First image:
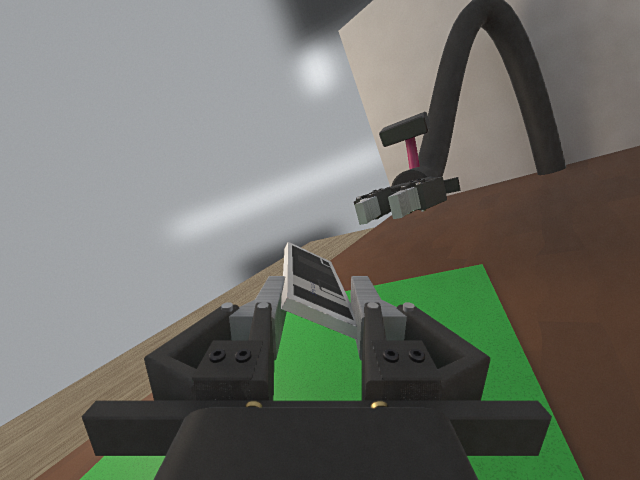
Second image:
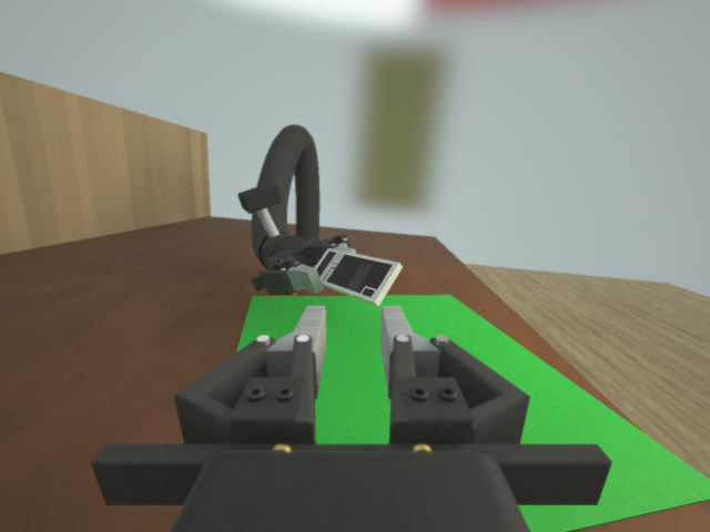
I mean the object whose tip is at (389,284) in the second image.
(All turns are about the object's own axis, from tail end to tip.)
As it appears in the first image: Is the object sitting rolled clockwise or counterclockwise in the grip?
Clockwise
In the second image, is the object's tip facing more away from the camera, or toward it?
Toward
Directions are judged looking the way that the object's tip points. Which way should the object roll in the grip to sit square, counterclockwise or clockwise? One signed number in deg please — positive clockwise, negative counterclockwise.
-27
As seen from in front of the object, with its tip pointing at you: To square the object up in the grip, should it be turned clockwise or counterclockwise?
Clockwise
